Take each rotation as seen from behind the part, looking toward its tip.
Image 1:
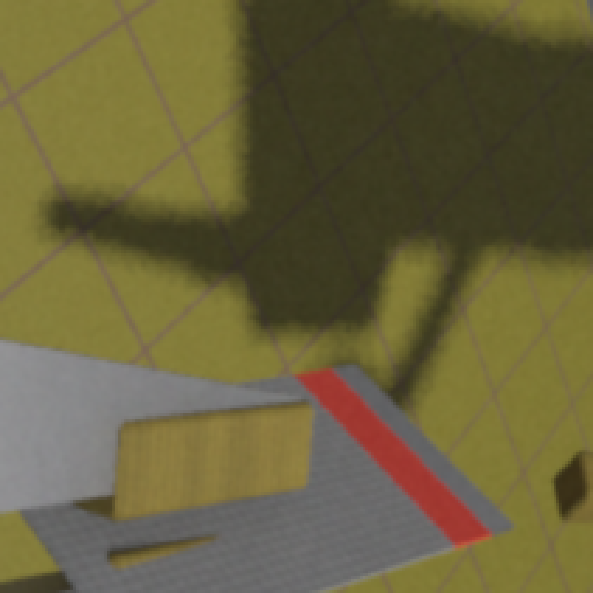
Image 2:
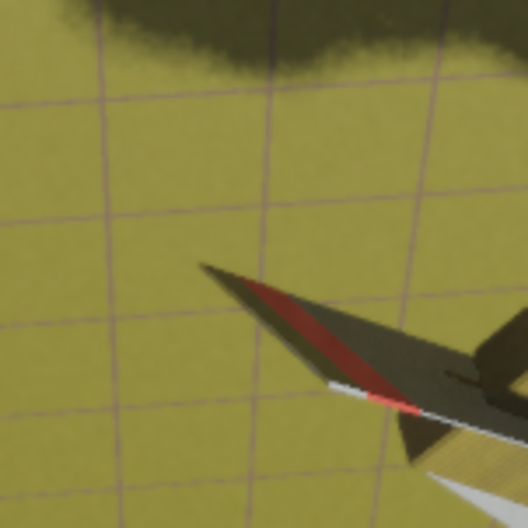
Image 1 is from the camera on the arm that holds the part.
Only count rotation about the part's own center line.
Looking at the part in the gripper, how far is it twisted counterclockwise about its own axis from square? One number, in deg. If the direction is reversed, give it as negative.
-30

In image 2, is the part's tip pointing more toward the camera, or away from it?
Toward

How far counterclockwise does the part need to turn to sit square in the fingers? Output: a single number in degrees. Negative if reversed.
30
